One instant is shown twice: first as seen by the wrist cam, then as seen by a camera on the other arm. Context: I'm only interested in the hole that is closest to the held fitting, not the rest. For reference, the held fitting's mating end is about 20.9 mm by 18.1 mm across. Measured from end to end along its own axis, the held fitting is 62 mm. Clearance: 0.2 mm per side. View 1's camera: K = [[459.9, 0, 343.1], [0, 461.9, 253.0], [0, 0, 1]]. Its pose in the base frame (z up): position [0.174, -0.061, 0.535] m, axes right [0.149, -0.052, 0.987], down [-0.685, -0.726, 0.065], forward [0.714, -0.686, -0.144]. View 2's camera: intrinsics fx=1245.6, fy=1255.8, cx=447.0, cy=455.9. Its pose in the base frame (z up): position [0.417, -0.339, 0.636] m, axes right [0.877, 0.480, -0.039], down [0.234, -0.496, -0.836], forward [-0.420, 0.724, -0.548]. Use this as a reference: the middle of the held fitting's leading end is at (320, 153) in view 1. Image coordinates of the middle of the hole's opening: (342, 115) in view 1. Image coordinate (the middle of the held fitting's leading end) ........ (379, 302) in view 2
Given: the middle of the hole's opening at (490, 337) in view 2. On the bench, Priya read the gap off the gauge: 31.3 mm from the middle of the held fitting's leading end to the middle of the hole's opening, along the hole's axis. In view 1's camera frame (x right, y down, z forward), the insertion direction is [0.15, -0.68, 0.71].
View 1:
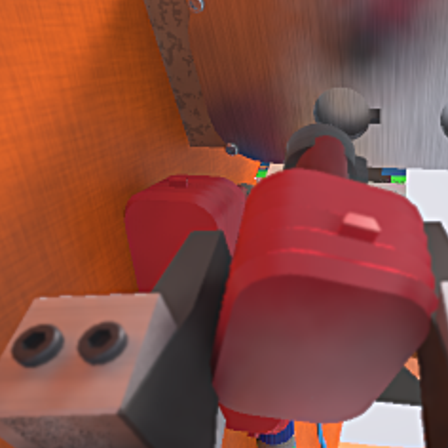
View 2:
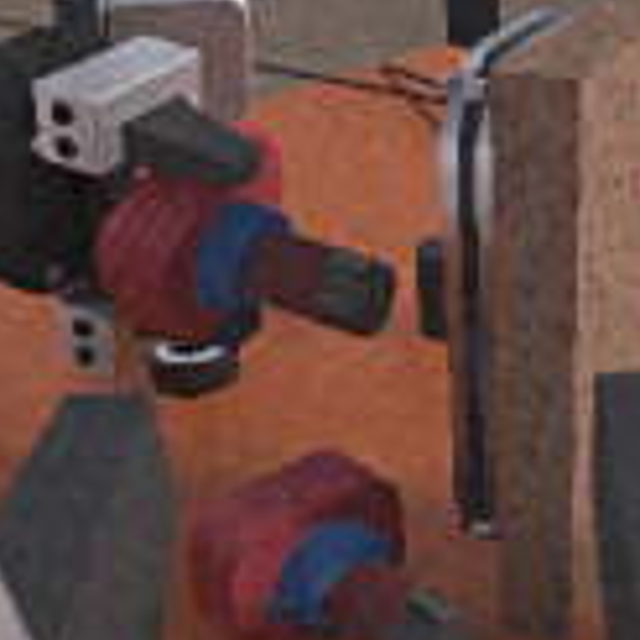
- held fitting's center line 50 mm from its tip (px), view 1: (313, 307)
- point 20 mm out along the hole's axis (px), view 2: (409, 320)
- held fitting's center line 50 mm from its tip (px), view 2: (196, 238)
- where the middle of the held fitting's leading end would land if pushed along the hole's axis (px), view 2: (502, 329)
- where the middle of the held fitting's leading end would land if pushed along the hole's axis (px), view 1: (339, 99)
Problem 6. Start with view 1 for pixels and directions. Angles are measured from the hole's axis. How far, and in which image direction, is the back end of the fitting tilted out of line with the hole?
9° to the right
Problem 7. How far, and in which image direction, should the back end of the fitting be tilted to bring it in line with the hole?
9° to the left
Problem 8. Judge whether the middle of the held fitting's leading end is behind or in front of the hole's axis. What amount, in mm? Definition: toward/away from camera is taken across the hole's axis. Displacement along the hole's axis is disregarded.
in front, 4.9 mm
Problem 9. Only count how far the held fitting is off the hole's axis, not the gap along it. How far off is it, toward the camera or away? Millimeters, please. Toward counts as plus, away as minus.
+4.9 mm
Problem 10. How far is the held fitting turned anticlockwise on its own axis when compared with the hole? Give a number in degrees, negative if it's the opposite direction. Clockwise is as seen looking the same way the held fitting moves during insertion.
-22
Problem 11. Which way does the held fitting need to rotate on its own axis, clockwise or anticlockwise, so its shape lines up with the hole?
anticlockwise
